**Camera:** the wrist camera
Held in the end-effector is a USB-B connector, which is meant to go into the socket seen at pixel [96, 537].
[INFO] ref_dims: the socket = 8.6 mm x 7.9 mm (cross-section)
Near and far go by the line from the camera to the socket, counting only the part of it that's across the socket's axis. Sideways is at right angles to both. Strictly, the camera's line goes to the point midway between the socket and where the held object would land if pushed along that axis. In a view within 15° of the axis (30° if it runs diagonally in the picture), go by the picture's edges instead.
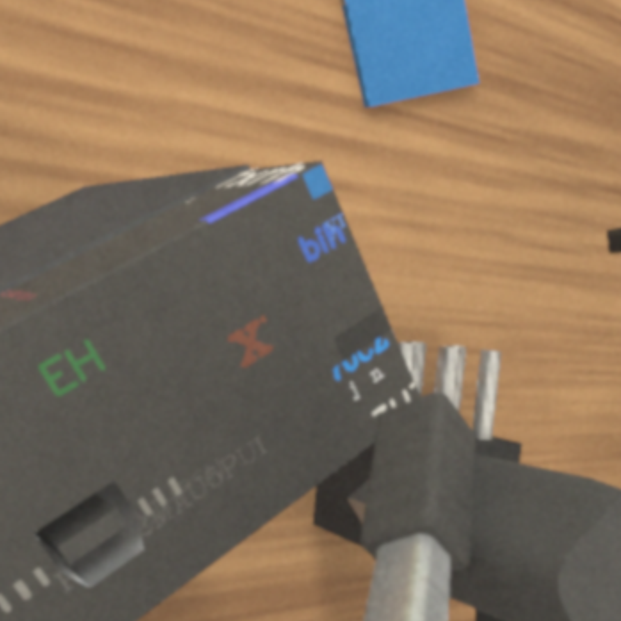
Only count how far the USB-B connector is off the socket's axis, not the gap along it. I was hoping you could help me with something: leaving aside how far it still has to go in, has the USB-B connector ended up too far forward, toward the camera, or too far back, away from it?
back
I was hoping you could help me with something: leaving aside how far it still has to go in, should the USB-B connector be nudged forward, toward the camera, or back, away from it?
forward
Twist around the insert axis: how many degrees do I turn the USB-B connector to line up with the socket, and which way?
3°, clockwise
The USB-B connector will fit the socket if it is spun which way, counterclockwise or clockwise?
clockwise
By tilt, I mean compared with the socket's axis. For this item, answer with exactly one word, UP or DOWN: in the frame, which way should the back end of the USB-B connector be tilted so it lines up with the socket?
DOWN
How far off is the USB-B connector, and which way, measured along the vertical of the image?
16.8 mm toward the top
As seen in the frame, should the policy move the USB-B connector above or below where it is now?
Below
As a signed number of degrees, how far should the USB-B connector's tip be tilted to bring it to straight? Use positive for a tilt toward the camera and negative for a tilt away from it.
+3°
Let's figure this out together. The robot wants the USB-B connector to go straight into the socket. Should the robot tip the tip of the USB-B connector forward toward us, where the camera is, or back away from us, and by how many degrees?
Forward toward us, 3 degrees.
